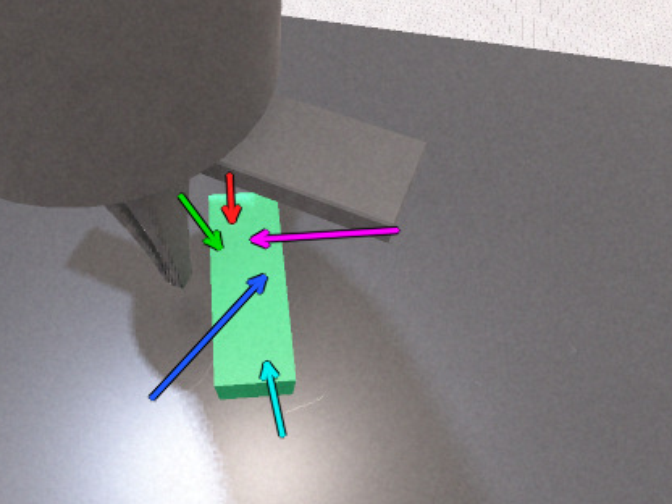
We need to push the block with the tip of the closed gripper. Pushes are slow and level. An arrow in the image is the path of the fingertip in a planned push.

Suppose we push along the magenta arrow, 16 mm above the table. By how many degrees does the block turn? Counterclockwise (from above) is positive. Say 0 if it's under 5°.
19

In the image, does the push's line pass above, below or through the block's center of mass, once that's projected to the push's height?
Above it

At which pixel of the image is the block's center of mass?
[249, 290]

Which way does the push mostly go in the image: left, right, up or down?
left
